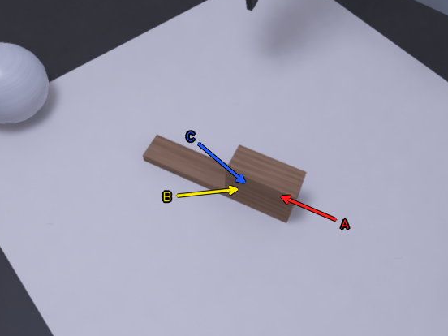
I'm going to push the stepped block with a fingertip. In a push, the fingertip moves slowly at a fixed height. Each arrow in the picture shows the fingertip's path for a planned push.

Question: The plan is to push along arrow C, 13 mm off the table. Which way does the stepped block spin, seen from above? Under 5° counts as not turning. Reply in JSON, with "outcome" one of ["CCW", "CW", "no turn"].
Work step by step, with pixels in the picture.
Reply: The push goes from (198, 144) to (243, 181).
In the picture, it goes mostly right.
The center of mass is at (246, 180).
The push's line passes through the center of mass.
Pushing right, through the center of mass, slides it with almost no turn.
Answer: {"outcome": "no turn"}
